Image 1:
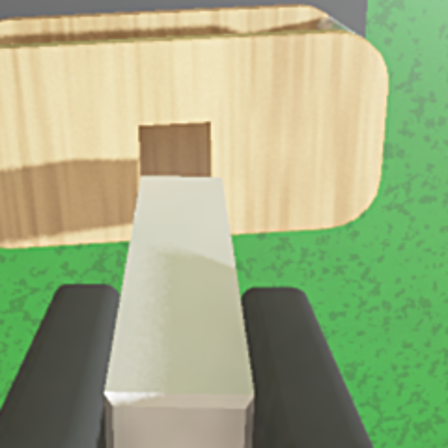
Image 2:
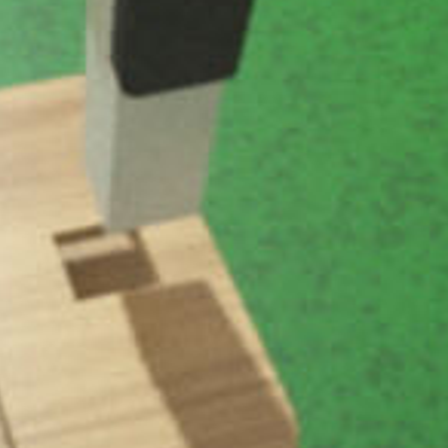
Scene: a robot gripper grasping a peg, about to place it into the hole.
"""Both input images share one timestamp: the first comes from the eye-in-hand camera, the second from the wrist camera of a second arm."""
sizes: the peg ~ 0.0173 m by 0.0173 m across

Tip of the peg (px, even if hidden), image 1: [181, 212]
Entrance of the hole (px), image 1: [175, 157]
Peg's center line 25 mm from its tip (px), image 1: [180, 268]
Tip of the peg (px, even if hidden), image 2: [139, 191]
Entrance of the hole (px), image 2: [105, 258]
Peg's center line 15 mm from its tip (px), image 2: [144, 140]
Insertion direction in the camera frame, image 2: [-0.01, 0.54, 0.84]
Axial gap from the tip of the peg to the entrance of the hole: 19 mm
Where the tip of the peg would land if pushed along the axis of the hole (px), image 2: [130, 253]
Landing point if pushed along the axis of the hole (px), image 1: [175, 176]

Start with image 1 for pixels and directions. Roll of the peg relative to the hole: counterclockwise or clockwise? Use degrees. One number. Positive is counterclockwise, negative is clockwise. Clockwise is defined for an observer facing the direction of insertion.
-2.4

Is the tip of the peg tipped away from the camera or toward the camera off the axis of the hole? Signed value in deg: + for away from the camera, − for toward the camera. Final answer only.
3.8

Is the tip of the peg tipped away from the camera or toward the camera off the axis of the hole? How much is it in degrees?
Away, 3.8°

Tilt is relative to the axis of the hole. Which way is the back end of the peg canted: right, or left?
It's canted left.

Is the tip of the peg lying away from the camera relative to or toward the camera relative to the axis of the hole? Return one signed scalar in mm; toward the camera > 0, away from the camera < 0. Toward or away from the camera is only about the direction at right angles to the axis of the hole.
-5

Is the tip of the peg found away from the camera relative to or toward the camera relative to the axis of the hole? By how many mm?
Away, 5 mm

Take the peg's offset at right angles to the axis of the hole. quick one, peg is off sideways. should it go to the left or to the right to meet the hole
to the right

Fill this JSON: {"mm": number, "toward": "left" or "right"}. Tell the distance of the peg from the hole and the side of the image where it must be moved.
{"mm": 1, "toward": "right"}

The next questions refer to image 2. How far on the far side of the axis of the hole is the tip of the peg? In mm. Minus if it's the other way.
2

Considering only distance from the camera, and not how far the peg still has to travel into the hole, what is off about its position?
It is too far from the camera
